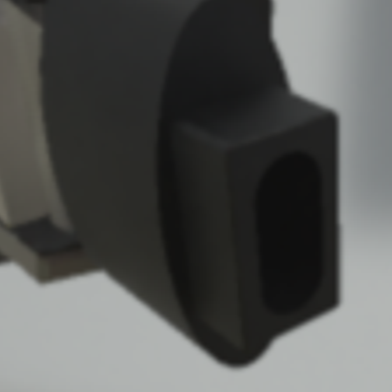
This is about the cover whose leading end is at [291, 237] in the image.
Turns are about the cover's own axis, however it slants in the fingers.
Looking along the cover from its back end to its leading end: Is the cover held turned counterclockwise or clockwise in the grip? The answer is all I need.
Clockwise

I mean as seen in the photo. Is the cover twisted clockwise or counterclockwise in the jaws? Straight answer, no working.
Counterclockwise
